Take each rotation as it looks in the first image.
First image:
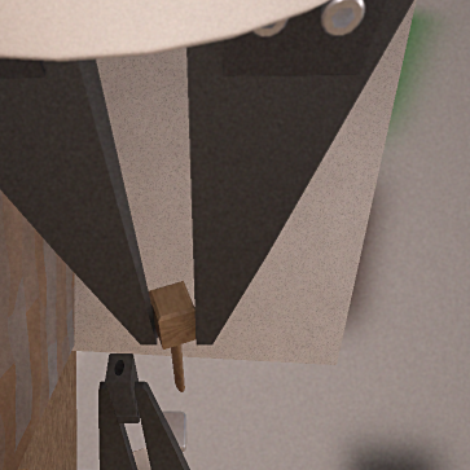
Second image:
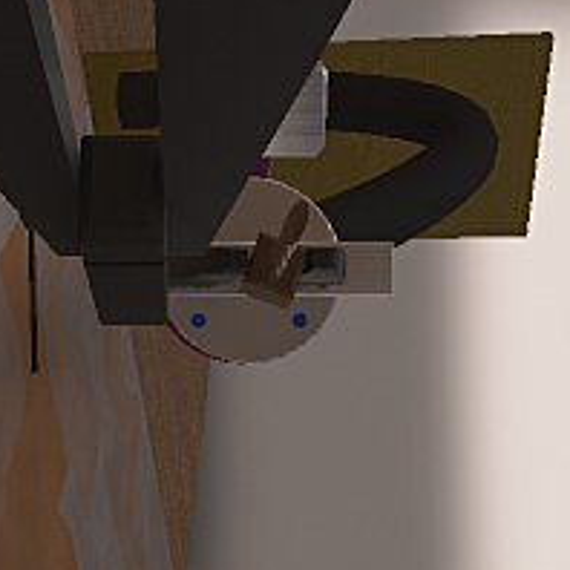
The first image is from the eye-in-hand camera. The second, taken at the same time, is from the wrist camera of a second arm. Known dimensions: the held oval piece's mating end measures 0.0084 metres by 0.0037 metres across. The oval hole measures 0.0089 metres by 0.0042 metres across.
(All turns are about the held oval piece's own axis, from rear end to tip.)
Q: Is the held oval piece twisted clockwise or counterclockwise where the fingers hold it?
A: counterclockwise

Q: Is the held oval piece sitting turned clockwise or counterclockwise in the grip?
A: counterclockwise
